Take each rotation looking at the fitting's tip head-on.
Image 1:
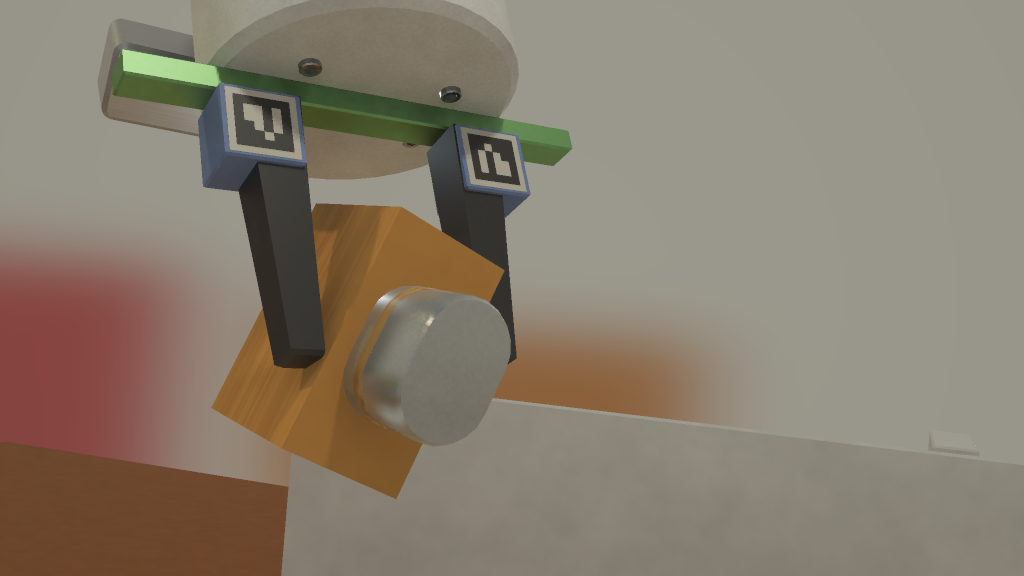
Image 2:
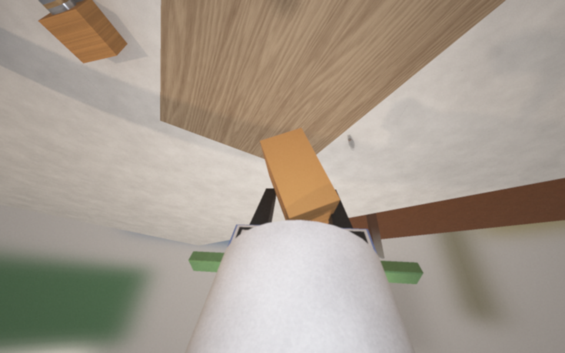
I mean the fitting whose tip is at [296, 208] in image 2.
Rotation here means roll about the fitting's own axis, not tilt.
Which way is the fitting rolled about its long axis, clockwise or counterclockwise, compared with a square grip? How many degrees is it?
23° clockwise
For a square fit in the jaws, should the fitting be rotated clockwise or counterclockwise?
counterclockwise
